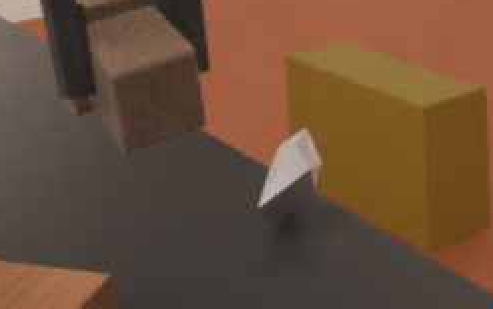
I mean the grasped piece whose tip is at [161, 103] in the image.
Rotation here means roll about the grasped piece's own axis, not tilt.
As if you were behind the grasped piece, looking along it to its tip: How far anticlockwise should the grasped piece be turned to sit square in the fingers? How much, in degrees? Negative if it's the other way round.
8

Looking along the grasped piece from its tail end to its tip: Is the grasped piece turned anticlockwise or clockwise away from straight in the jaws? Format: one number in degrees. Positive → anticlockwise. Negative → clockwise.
-8

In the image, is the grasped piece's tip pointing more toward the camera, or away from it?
Toward
